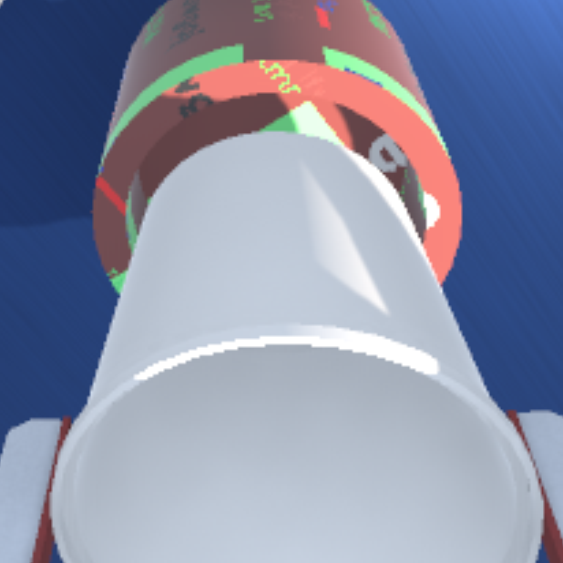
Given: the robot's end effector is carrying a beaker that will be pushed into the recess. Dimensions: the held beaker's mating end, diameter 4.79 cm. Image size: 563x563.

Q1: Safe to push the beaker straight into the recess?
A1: Yes. It's lined up and straight, so push it straight in.
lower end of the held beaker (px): [274, 249]
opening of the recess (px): [274, 225]
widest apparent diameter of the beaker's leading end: 270 px
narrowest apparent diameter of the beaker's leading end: 222 px
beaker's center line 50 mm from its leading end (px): [289, 490]
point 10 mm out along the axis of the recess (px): [276, 258]
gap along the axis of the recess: 11.0 mm
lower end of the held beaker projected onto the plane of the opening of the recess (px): [272, 213]
